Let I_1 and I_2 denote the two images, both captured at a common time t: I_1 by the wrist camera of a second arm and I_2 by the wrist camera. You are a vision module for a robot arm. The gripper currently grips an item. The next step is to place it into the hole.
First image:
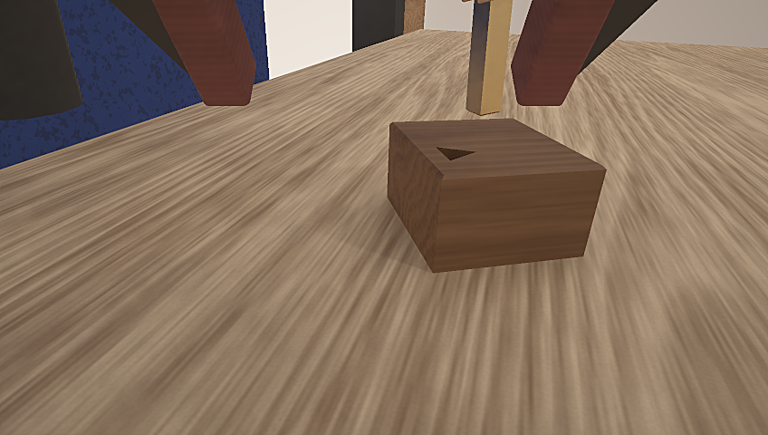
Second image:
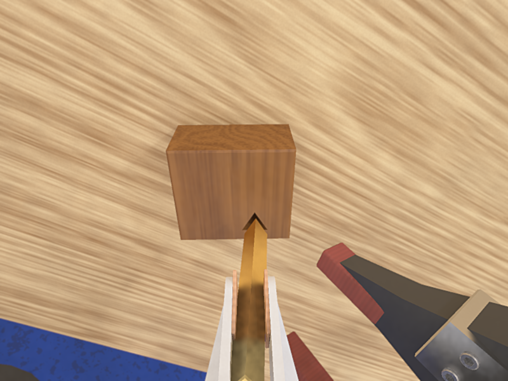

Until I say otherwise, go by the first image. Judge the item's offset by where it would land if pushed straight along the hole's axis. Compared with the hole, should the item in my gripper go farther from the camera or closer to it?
It should go closer to the camera.
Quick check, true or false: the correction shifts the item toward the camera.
True
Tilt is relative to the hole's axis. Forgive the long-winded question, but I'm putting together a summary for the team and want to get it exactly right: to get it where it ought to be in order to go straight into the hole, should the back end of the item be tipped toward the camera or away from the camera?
Toward
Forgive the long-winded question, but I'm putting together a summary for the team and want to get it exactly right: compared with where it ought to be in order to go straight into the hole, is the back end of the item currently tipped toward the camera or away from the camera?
Away
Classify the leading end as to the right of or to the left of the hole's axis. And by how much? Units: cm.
Right, 0.61 cm
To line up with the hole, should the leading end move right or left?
Left
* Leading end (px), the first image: [482, 113]
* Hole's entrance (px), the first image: [454, 153]
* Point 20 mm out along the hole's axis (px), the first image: [462, 77]
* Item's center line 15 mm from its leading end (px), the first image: [487, 52]
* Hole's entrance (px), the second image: [254, 224]
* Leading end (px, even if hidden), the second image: [255, 228]
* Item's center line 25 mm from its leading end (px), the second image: [252, 275]
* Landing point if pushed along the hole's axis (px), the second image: [255, 212]
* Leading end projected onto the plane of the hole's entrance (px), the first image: [477, 152]
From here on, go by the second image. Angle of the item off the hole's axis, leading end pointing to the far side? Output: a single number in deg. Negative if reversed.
0
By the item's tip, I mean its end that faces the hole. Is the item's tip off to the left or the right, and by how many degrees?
The right, 4°
